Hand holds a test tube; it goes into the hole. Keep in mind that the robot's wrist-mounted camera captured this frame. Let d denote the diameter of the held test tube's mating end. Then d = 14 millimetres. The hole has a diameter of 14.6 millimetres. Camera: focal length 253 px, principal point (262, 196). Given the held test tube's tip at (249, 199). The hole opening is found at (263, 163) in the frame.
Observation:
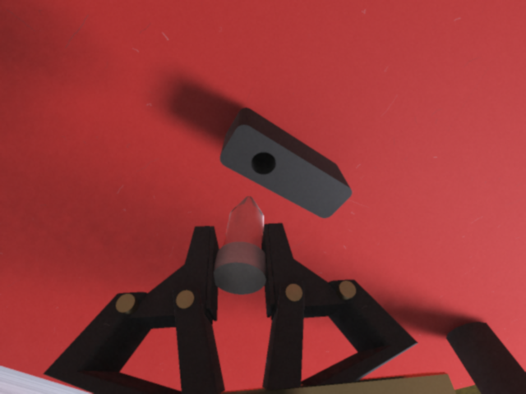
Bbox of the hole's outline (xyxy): [251, 152, 276, 174]
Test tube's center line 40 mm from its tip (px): (239, 275)
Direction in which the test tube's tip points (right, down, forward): [0.03, -0.60, 0.80]
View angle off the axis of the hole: 27°
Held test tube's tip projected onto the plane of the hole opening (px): (250, 159)
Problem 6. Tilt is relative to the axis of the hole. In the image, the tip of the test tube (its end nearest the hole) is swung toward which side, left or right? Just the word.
right
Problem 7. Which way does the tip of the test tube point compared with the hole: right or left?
Right
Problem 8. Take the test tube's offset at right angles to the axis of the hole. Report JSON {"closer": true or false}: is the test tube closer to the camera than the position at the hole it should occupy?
{"closer": true}
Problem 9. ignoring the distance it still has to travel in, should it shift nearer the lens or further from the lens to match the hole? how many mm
further from the lens, 3.0 mm
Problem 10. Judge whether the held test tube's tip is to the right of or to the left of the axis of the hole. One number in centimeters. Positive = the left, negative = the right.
+0.75
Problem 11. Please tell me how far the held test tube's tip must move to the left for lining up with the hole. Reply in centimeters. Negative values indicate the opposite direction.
-0.75
